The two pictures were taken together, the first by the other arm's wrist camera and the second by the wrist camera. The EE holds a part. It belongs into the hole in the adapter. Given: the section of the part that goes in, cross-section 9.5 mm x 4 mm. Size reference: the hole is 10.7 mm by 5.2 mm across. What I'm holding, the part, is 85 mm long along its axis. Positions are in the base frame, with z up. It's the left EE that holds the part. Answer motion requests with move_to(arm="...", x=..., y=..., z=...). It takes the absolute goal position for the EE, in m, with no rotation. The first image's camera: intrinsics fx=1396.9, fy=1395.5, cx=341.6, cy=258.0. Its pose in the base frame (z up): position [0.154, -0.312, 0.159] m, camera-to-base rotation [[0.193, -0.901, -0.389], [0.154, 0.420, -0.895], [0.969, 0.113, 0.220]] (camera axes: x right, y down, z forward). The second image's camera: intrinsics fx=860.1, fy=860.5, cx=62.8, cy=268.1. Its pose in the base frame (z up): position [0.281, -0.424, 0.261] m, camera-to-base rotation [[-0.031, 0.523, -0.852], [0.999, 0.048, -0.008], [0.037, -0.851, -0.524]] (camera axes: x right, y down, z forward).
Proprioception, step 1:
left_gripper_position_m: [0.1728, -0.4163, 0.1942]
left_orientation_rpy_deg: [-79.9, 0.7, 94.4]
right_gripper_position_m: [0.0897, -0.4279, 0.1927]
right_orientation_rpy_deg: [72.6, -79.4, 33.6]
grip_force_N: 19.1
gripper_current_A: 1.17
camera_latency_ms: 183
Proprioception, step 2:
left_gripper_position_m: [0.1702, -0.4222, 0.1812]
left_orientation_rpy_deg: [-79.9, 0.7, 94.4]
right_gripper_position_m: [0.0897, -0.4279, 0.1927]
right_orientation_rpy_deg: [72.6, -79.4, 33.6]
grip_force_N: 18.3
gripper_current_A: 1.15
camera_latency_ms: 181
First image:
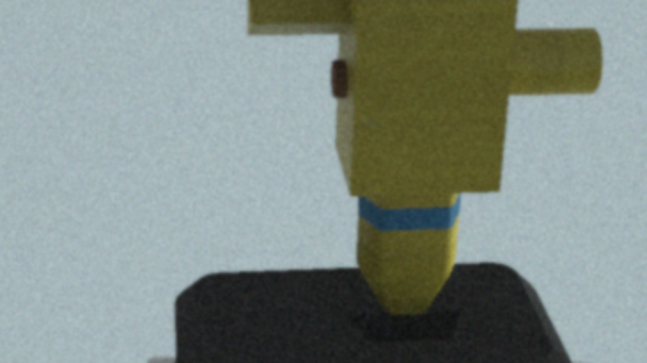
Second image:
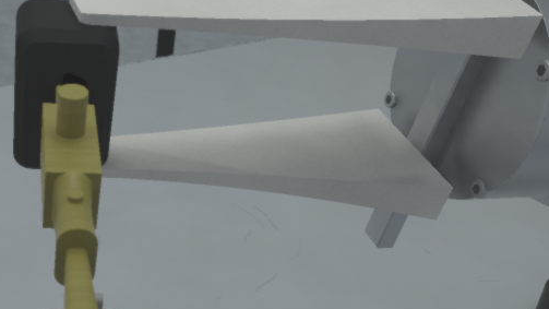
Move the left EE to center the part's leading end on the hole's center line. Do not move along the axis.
move_to(arm="left", x=0.1700, y=-0.4199, z=0.1809)
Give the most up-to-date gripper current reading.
1.15 A
